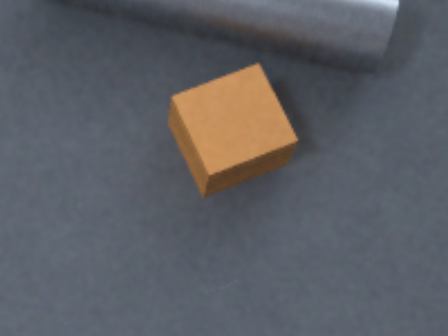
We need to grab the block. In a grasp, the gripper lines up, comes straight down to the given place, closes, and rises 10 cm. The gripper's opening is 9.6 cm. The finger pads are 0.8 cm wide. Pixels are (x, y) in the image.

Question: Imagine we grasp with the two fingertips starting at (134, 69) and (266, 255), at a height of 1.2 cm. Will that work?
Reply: Yes
